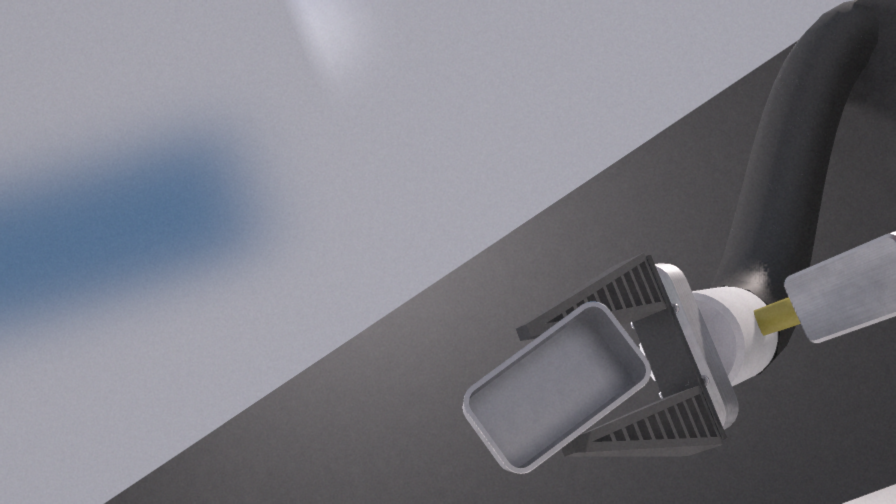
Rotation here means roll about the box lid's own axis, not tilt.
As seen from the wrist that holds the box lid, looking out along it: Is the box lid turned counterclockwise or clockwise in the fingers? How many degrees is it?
16.0° clockwise

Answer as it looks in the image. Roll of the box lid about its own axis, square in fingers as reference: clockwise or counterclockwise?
Counterclockwise

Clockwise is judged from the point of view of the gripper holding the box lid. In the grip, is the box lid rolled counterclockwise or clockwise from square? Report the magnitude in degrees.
16.0° clockwise

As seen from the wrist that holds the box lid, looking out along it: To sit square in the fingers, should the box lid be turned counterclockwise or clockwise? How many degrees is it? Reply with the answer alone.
16.0° counterclockwise
